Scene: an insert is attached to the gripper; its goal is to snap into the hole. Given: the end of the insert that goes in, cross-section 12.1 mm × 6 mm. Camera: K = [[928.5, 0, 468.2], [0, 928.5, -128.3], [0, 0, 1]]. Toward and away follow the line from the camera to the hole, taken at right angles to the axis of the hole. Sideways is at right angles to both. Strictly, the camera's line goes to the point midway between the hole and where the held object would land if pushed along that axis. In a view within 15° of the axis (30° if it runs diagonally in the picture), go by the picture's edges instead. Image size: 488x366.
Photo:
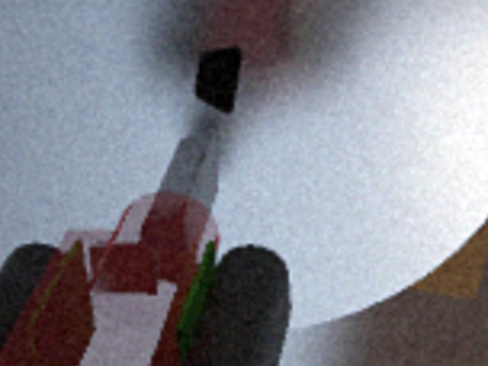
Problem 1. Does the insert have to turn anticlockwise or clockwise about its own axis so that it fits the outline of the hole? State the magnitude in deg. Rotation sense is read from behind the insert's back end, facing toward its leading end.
clockwise, 10°
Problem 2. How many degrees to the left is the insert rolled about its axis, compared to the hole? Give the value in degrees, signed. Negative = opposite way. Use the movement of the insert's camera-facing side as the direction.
10
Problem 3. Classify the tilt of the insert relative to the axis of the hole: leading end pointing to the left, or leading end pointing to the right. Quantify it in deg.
left, 1°
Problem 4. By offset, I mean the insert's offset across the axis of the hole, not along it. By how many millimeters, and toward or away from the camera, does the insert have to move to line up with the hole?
14 mm toward the camera.
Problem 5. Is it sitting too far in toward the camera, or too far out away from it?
Too far out away from it
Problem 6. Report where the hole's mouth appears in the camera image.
[217, 78]
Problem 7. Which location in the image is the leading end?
[198, 159]
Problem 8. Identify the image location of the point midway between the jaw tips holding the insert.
[151, 285]
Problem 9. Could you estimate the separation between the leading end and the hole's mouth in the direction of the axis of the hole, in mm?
2 mm
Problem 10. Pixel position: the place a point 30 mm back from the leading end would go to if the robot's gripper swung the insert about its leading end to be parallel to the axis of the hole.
[138, 296]
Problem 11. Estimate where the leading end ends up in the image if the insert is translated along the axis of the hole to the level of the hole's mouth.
[201, 153]
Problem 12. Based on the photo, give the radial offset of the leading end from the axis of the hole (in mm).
14 mm
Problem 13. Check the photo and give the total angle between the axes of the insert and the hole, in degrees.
2°
